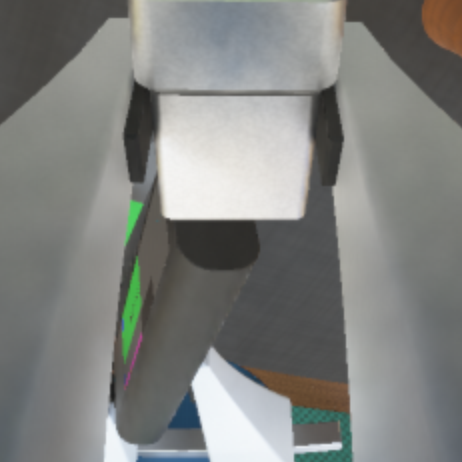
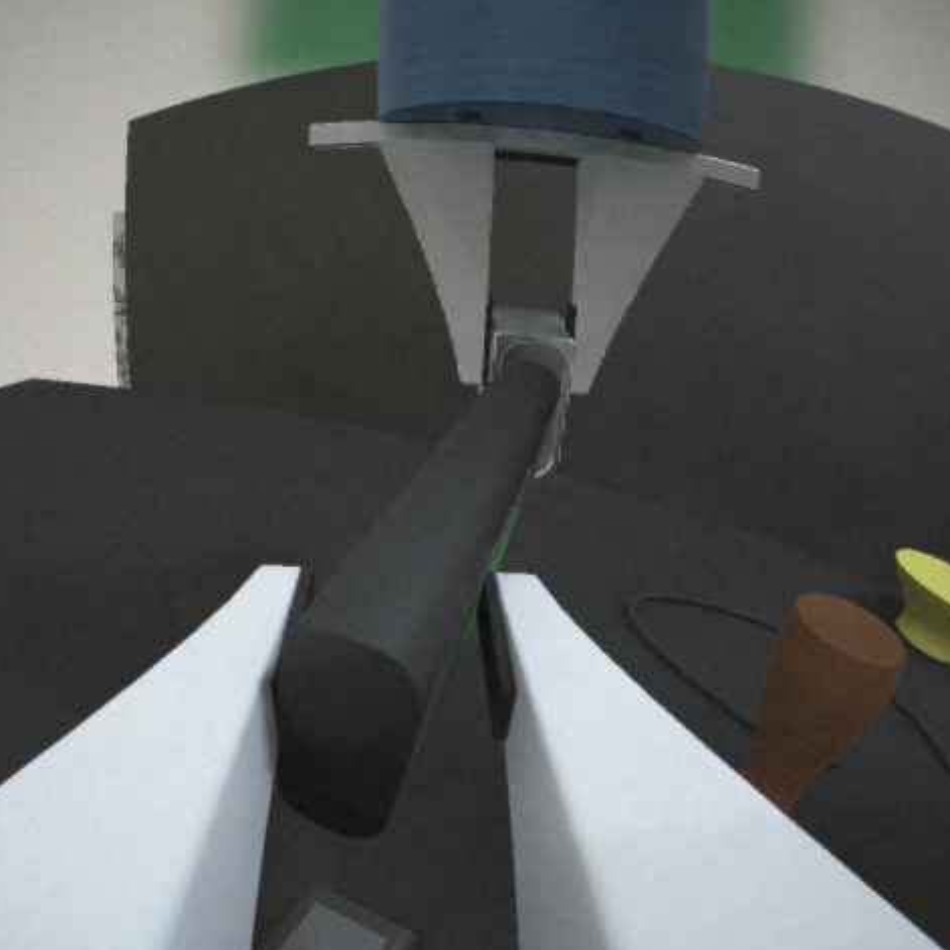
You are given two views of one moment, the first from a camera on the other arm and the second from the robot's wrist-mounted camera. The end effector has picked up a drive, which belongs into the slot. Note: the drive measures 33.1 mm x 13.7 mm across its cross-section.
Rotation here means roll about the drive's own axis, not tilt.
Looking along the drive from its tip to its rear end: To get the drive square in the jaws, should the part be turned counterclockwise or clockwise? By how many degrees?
clockwise, 8.0 deg
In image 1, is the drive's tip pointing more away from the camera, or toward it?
toward
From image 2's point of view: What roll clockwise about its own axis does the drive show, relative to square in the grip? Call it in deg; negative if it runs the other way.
8.0
